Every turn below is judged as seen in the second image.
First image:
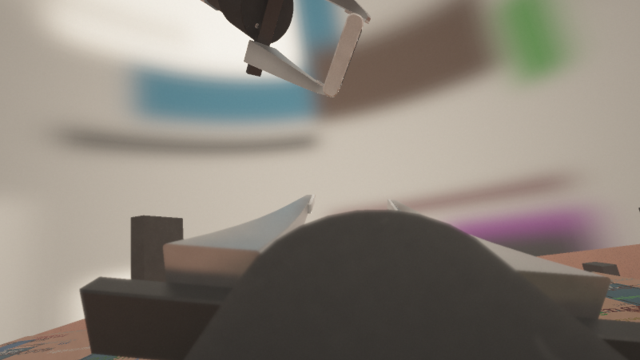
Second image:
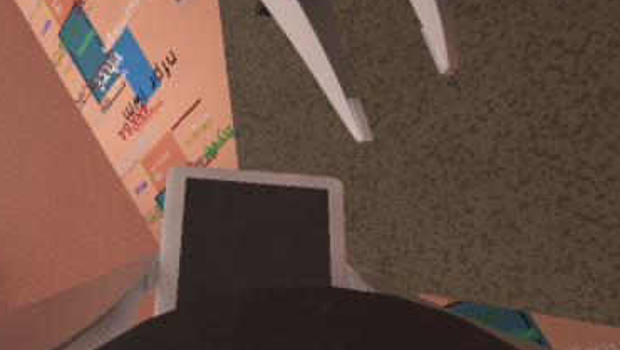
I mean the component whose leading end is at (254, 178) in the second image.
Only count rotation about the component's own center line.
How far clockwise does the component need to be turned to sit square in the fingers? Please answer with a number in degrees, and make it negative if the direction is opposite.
-4.9
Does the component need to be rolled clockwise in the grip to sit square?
no
